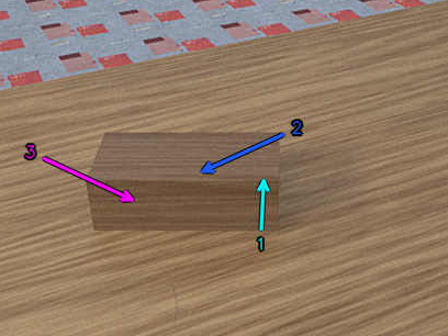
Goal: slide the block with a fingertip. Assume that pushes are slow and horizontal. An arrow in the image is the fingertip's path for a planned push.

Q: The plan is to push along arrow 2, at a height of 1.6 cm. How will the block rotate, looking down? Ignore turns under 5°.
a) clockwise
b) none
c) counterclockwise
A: a
